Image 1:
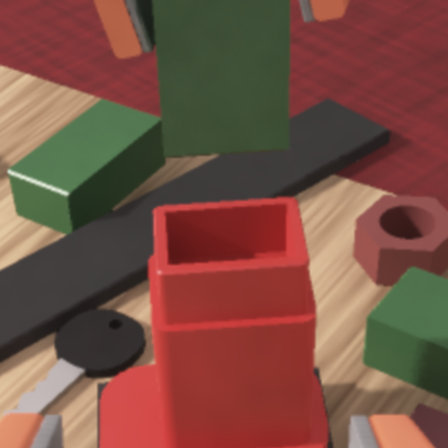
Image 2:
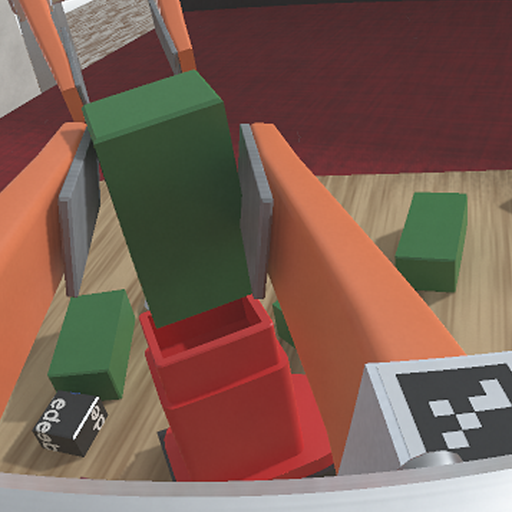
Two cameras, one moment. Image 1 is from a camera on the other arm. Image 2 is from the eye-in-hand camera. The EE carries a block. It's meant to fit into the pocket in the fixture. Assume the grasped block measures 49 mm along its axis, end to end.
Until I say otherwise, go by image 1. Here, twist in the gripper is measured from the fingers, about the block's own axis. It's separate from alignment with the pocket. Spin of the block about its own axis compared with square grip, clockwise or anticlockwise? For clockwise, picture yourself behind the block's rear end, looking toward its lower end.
Anticlockwise
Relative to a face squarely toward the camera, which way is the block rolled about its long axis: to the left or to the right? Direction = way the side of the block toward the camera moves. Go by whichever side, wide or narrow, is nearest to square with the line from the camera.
Right
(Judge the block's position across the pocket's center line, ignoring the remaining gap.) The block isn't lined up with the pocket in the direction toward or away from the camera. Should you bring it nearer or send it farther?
Nearer
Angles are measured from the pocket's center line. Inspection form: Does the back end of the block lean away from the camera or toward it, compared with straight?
The back end leans 6.0° away from the camera.
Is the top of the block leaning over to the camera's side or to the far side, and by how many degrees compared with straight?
To the far side, 6.0 degrees.
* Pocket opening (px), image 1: (229, 233)
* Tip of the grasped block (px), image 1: (223, 136)
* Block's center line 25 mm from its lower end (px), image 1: (219, 10)
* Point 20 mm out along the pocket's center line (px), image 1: (226, 148)
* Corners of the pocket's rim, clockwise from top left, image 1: (164, 211), (287, 203), (296, 256), (167, 265)
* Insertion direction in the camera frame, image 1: [0.04, 0.66, 0.75]
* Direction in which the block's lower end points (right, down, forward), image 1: [0.05, 0.74, 0.67]
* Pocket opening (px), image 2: (202, 319)
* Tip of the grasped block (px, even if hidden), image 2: (198, 289)
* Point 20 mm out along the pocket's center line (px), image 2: (184, 258)
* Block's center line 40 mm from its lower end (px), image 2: (158, 142)
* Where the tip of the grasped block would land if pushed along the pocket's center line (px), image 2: (213, 341)
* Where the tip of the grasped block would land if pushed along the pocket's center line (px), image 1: (225, 206)
